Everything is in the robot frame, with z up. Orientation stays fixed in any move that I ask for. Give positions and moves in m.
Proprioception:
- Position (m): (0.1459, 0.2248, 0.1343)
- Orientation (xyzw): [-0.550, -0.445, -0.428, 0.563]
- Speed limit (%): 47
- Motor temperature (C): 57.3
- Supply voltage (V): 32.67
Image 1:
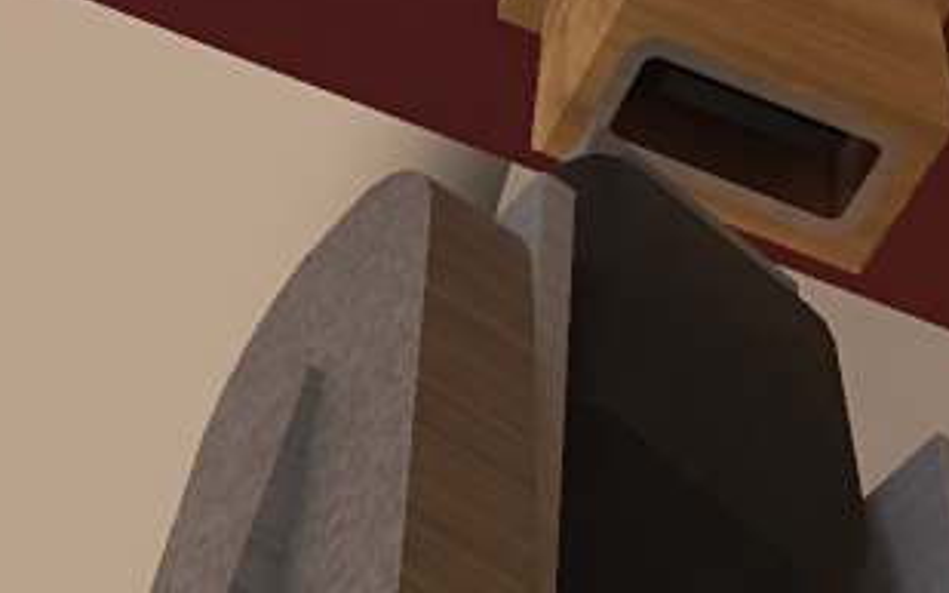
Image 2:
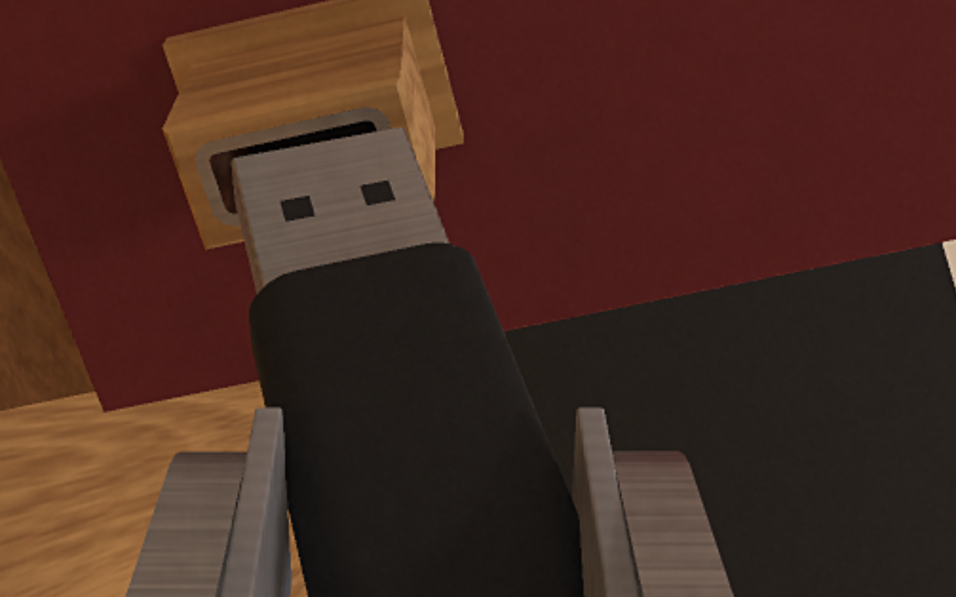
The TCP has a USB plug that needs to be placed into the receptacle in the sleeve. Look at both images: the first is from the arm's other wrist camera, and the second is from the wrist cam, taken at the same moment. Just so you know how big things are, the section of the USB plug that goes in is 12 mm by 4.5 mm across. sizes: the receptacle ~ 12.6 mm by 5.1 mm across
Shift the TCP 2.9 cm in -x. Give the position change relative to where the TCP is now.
(-0.0290, 0.0000, 0.0000)
